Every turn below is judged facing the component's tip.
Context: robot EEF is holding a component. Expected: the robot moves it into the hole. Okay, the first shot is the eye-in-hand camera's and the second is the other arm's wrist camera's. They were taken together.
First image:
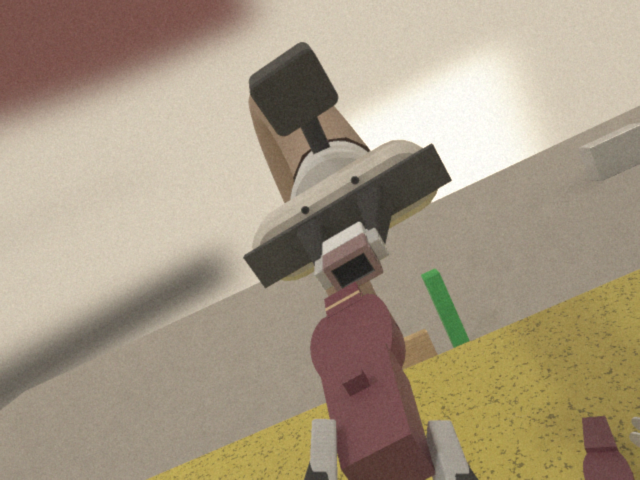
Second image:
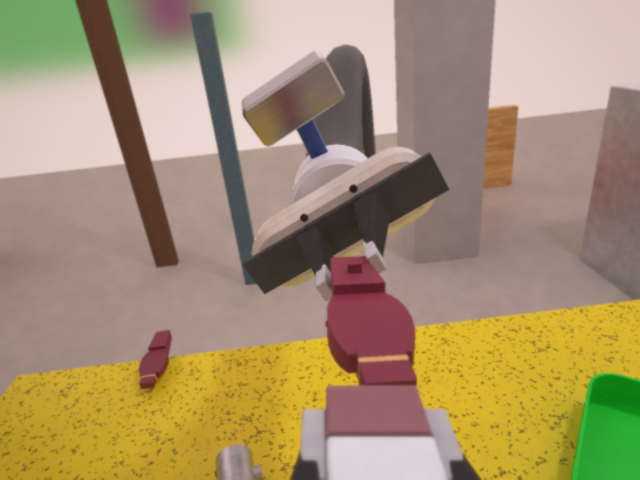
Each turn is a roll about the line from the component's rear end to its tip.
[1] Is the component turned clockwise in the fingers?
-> yes
